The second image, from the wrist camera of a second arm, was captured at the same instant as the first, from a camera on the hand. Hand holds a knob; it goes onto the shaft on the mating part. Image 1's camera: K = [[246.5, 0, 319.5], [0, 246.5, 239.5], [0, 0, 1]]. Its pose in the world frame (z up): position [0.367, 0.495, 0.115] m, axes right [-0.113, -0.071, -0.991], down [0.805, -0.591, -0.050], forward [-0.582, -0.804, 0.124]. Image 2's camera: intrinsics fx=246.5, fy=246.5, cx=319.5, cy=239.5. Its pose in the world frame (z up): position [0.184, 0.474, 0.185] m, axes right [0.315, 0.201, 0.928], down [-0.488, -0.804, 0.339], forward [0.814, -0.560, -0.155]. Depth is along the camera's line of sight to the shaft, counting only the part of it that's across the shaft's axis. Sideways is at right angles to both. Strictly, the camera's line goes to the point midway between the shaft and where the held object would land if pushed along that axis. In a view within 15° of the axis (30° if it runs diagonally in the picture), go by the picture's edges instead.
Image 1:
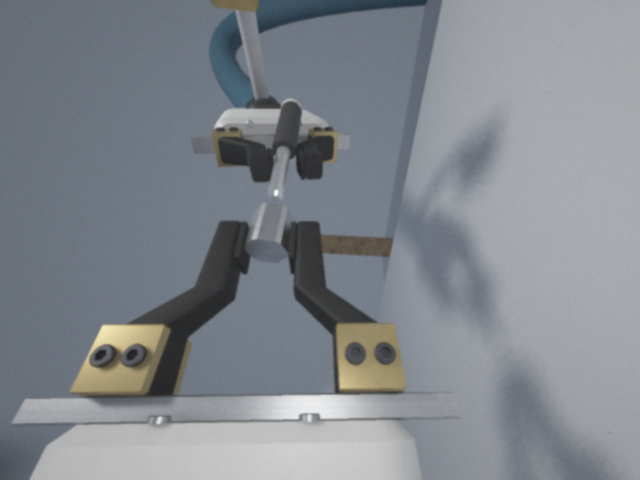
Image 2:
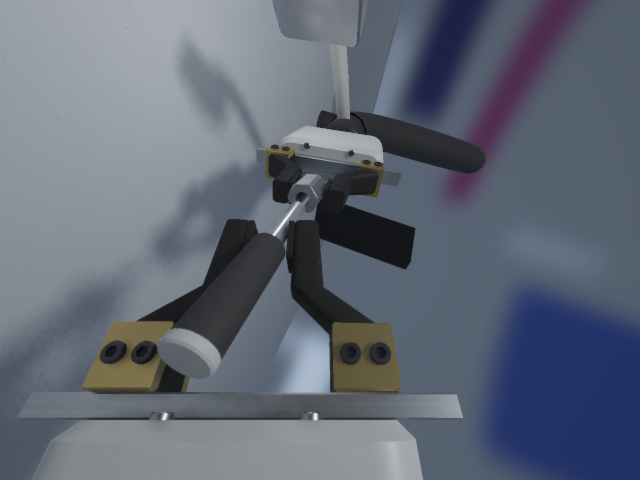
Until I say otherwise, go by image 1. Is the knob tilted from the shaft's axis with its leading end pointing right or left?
Right
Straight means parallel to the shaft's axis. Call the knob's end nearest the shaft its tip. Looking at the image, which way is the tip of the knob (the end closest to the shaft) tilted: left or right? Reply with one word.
right
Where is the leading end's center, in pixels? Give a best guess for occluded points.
(274, 215)
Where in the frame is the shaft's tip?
(275, 198)
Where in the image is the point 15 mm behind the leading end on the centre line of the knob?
(268, 244)
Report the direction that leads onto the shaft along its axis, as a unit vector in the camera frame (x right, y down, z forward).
[0.03, -0.81, 0.59]
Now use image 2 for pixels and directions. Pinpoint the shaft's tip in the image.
(299, 207)
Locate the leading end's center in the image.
(302, 199)
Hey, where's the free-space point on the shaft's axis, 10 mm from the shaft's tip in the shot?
(304, 199)
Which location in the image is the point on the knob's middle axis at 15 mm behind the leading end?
(311, 189)
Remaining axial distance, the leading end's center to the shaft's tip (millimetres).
10 mm
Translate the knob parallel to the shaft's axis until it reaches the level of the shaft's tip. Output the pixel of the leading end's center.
(296, 206)
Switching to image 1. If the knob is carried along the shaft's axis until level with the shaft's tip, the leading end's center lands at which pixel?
(277, 198)
